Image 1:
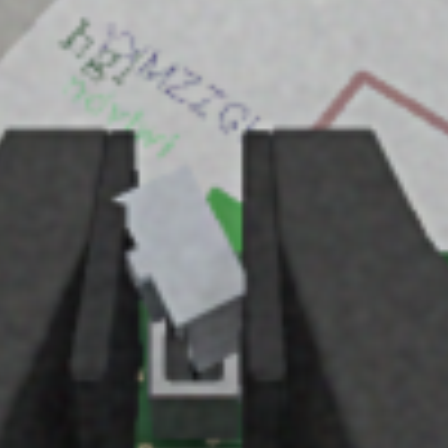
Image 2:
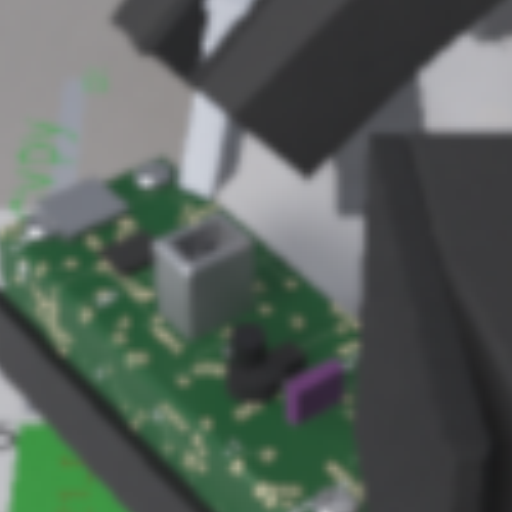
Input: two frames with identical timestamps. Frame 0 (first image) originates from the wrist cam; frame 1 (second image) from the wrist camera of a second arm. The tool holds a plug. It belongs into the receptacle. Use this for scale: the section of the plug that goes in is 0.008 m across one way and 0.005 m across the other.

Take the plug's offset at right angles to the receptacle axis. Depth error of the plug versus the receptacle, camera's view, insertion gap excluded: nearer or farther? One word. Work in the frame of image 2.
farther
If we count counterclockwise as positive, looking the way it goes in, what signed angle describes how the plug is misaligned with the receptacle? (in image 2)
26°
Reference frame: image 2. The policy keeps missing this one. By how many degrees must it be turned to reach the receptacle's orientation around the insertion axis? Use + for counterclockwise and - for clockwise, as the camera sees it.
-26°
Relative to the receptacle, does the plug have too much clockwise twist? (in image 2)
No.
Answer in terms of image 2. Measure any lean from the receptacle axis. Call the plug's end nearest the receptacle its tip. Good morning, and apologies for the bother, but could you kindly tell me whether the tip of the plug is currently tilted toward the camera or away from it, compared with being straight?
Toward
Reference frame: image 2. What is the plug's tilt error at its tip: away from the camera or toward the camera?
The tip is off by 5° toward the camera.
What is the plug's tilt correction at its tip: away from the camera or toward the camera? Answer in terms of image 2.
The tip needs 5° away from the camera.
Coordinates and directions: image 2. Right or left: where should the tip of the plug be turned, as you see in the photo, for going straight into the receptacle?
right
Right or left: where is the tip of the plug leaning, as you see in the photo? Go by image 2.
left
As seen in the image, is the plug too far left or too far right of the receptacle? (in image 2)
Too far right
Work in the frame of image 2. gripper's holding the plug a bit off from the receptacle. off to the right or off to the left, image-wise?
to the right
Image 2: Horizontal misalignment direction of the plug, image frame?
right
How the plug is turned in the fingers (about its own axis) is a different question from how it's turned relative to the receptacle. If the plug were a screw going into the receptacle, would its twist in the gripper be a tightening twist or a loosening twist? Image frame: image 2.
It would be a loosening twist of 26 degrees.
